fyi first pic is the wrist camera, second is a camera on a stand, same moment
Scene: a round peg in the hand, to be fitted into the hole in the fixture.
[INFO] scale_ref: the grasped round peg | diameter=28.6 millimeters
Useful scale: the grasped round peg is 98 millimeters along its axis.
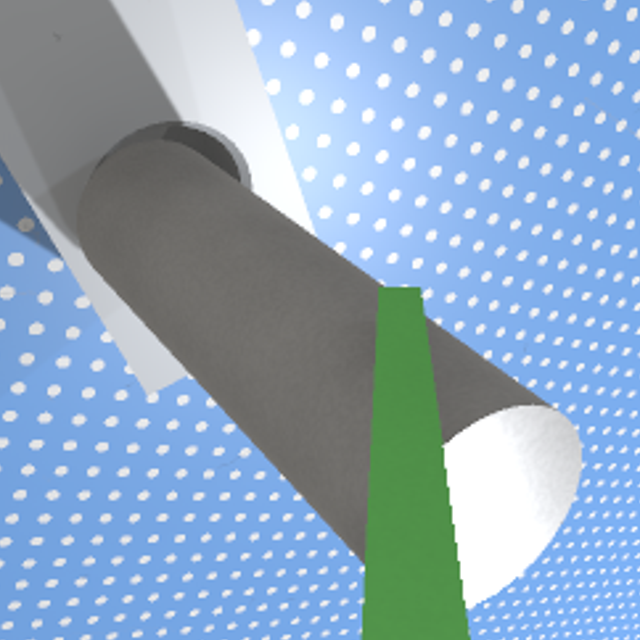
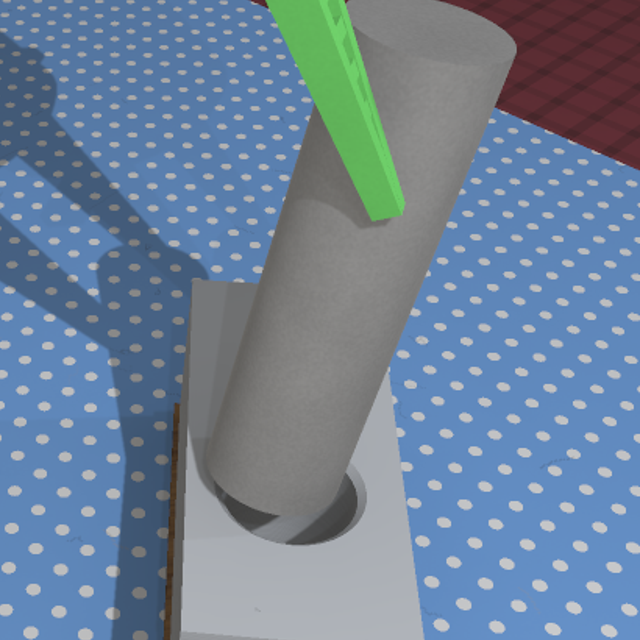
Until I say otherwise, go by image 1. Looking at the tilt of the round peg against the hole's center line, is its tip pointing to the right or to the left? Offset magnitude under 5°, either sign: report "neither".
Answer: left
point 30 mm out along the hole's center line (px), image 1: (227, 290)
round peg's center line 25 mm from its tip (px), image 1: (213, 270)
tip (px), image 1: (154, 218)
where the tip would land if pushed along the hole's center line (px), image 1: (147, 207)
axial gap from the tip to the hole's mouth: 4 mm
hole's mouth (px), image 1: (171, 203)
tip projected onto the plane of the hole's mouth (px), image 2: (269, 481)

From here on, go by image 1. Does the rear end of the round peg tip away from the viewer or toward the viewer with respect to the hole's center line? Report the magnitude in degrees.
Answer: toward, 5°

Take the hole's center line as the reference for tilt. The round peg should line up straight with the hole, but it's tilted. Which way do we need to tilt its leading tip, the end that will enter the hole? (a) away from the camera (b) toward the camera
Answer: b
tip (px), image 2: (271, 469)
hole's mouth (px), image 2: (289, 487)
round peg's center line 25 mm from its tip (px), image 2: (304, 377)

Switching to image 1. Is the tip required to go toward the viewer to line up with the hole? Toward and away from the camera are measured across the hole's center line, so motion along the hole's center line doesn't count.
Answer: no

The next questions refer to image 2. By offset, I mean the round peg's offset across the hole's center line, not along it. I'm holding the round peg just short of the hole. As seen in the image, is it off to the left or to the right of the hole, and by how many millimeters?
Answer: To the left, 4 mm
